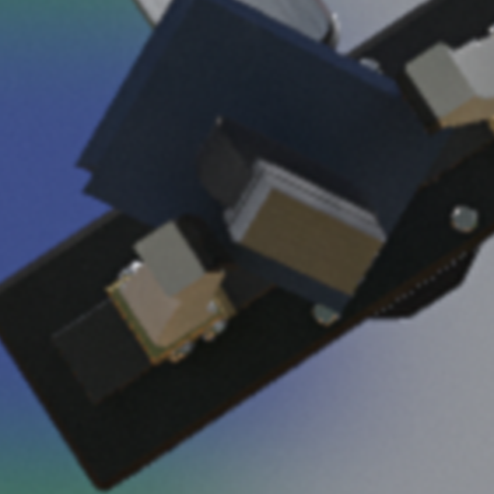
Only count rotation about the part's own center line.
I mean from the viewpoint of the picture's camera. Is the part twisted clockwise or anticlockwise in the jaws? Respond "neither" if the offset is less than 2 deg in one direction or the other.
anticlockwise
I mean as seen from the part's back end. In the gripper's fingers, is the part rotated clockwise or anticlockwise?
clockwise
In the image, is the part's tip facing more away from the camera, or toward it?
toward
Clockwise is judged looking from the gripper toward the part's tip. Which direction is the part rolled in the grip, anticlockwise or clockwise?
clockwise
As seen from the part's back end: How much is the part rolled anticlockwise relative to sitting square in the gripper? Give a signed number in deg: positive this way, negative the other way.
-27
